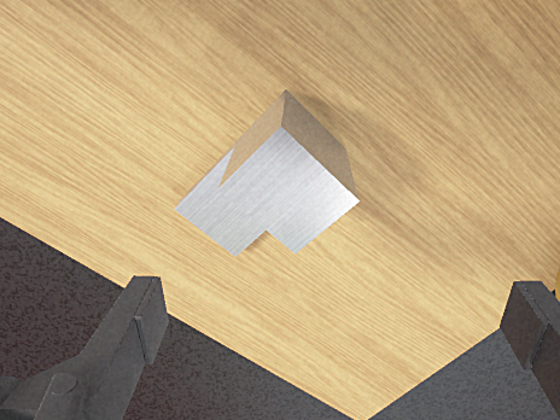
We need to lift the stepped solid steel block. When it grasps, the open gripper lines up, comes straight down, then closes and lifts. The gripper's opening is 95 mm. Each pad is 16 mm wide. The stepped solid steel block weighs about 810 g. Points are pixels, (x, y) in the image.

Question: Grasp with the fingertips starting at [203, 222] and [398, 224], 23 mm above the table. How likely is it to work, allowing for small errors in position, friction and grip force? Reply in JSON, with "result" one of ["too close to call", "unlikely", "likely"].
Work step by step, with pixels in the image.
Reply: Way in: clear.
The fingers overlap it by 34 mm from their tips.
They meet a corner or a slope.
That's too steep for friction to hold.
Answer: {"result": "unlikely"}
